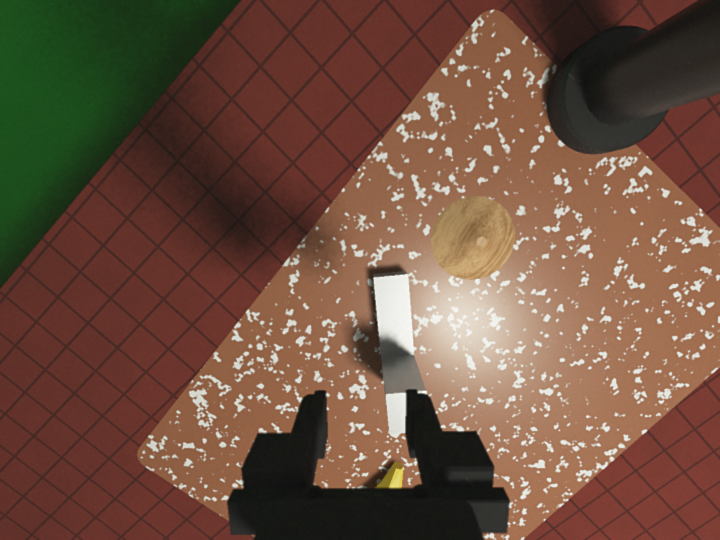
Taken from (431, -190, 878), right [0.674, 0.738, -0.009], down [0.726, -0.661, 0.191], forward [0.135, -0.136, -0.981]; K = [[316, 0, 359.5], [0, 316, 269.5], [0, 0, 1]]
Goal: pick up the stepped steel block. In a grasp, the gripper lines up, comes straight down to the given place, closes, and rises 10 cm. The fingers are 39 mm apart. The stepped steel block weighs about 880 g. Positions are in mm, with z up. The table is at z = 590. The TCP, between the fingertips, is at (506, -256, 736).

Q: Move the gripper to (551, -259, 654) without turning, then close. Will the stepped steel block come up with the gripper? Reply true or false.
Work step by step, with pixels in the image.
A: Open fingertips: (377, 386) and (427, 386)
Their height above the table: 64 mm
Way in: clear.
The fingers overlap it by 11 mm from their tips.
Width at the pads: 31 mm
Once gripped, the pads press on it head-on.
Weight: about 880 g
Center of mass: (398, 361), 5 mm horizontally from the middle of where it's gripped
The pads can hold that.
Answer: true

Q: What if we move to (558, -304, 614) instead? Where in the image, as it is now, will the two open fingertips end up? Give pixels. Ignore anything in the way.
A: (343, 397) and (385, 397)

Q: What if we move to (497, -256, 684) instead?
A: (326, 353) and (385, 352)
